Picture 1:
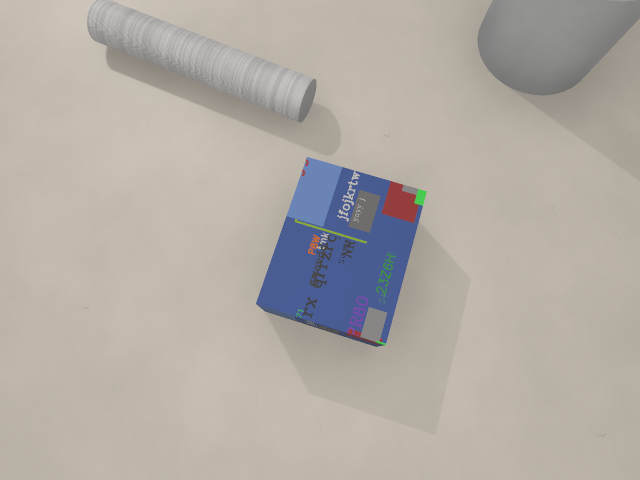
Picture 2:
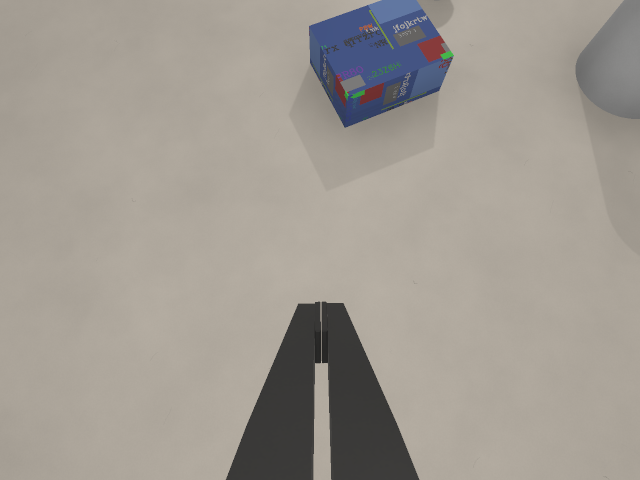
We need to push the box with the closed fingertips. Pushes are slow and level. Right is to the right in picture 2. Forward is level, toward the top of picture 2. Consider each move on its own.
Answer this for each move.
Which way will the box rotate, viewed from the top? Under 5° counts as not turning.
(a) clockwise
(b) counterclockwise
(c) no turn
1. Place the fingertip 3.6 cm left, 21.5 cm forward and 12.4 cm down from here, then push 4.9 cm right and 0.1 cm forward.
a
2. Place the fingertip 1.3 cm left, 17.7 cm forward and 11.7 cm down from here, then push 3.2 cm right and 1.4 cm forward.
c
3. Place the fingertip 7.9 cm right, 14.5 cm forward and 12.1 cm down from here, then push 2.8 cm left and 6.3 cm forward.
b
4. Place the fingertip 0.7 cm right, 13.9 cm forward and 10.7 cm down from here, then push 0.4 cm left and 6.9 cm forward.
a
